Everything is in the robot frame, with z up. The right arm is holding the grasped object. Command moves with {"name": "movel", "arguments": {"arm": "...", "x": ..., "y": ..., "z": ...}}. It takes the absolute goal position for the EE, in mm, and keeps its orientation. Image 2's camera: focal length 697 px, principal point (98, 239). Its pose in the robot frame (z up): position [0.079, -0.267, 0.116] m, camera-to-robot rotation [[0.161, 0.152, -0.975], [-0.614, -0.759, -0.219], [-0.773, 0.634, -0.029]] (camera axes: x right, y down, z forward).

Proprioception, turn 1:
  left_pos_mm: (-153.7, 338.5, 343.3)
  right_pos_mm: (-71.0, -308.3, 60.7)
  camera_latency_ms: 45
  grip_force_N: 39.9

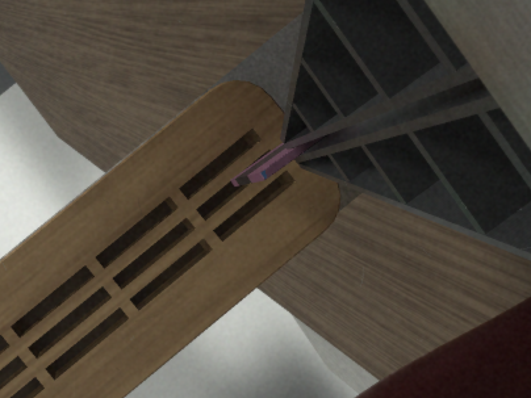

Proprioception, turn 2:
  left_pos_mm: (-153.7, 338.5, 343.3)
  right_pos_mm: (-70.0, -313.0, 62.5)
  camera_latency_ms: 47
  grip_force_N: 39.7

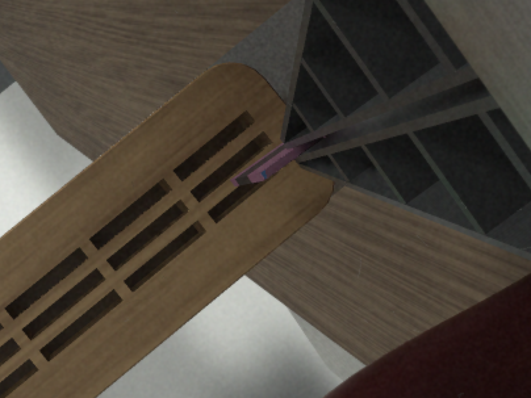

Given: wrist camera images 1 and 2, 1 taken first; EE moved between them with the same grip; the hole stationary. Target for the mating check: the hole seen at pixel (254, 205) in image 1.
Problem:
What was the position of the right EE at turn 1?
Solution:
(-71.0, -308.3, 60.7)

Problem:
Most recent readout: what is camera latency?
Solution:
47 ms
